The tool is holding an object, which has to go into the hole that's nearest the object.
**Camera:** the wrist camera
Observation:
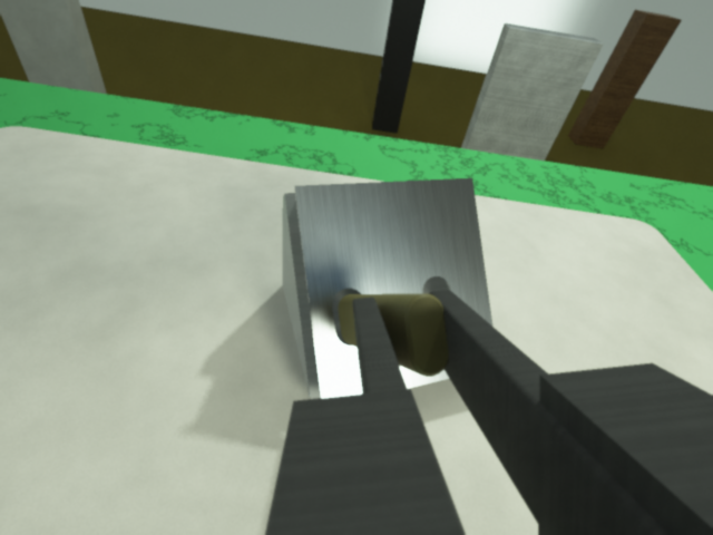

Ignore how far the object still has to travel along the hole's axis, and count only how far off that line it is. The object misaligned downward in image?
Yes
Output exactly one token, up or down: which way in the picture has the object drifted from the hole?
down
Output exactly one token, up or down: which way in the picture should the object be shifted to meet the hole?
up
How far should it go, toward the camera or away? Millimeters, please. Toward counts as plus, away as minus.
+1.0 mm
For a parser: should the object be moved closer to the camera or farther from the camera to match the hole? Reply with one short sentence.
It should be moved closer to the camera.
